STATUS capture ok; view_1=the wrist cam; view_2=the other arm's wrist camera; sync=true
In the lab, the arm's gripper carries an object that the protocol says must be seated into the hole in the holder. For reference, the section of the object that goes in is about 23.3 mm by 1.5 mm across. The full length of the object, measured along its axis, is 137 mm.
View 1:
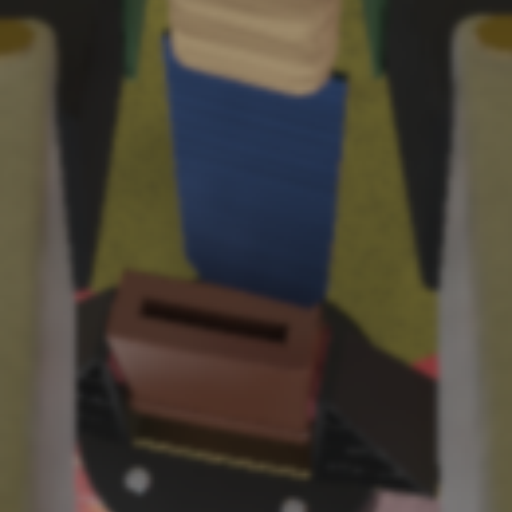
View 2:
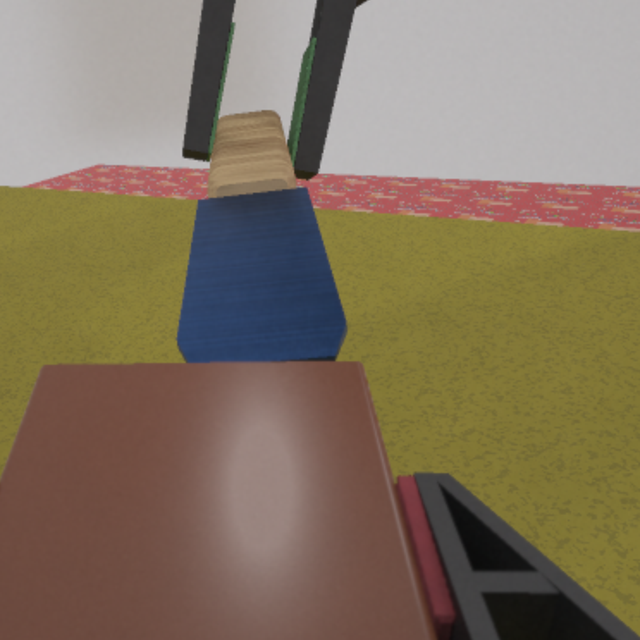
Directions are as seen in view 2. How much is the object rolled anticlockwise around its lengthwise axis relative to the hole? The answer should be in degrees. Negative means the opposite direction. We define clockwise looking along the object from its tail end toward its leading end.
-6
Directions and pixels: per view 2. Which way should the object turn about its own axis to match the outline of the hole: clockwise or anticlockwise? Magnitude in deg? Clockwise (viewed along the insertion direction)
anticlockwise, 6°
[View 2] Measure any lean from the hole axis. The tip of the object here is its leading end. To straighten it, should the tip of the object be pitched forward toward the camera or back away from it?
The tip should be pitched back away from the camera.
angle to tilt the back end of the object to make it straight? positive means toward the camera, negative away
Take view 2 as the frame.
+6°
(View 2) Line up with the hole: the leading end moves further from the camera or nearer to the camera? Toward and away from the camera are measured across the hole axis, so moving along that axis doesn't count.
nearer
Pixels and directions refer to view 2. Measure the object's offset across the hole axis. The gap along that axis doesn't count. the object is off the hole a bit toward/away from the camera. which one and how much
away, 2 mm
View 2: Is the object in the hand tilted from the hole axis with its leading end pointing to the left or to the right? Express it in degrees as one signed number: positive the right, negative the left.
-1
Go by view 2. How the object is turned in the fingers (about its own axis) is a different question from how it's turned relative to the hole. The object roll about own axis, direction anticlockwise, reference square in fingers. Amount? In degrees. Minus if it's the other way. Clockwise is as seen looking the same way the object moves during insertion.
-18
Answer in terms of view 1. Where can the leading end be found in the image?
(256, 293)
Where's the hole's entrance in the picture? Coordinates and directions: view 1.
(213, 321)
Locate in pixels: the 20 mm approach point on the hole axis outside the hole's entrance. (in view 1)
(206, 284)
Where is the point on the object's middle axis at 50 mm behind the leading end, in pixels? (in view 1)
(255, 143)
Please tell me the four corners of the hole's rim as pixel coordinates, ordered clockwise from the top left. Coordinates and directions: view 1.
(143, 296), (289, 324), (285, 344), (137, 316)
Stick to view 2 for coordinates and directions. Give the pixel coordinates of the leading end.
(263, 365)
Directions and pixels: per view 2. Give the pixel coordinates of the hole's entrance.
(202, 409)
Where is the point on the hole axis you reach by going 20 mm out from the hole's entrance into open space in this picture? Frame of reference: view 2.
(206, 315)
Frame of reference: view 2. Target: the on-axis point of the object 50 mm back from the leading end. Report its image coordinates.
(254, 230)
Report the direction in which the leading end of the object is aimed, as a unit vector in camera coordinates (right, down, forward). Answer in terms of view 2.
[-0.06, 0.37, -0.93]
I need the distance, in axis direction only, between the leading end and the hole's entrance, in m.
0.012 m
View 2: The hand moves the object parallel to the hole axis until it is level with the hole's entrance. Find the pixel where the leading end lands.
(267, 426)
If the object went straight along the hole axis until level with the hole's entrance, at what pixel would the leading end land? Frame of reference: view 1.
(258, 315)
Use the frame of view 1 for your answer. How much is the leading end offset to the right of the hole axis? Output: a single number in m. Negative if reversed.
0.008
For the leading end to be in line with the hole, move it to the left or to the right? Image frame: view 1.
left
